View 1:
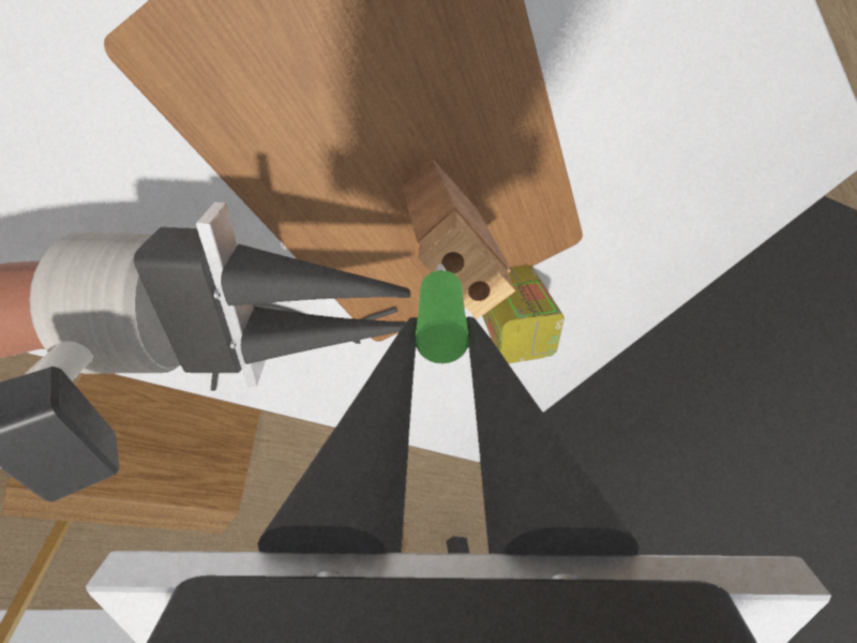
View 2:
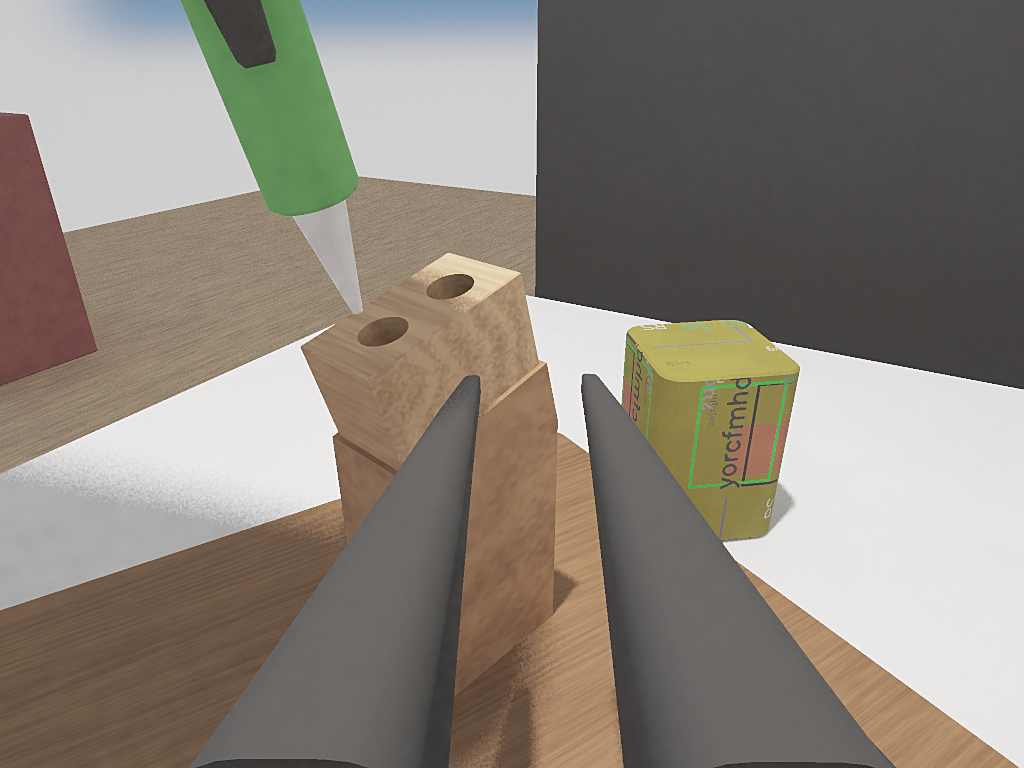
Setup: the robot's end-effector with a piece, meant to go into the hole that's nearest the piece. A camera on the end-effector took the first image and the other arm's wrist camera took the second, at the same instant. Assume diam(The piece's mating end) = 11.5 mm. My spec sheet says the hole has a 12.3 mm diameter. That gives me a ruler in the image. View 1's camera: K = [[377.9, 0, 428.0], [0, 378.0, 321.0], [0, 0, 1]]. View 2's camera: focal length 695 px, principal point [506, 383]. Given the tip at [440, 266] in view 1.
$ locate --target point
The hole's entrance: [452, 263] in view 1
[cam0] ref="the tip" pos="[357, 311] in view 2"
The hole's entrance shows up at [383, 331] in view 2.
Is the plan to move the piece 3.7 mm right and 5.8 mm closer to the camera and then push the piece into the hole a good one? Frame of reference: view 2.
No. That move goes the wrong way. Move the piece 3.7 mm right and 5.8 mm farther from the camera. Then push it straight in.
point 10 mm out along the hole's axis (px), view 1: [453, 270]
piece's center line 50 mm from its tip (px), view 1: [441, 315]
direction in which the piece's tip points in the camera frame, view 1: [0.02, -0.50, 0.86]
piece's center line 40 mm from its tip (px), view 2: [288, 126]
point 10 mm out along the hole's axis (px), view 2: [369, 294]
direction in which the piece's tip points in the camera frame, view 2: [0.19, 0.78, 0.59]
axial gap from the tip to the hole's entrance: 10.0 mm
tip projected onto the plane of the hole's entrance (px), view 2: [371, 348]
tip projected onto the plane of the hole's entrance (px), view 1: [440, 258]

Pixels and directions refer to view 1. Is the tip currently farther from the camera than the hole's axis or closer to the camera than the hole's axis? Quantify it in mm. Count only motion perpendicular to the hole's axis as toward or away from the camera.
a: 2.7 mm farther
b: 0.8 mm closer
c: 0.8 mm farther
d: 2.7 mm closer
d

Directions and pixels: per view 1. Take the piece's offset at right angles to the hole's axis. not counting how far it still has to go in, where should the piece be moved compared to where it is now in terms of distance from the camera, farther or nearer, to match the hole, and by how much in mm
farther, 2.7 mm
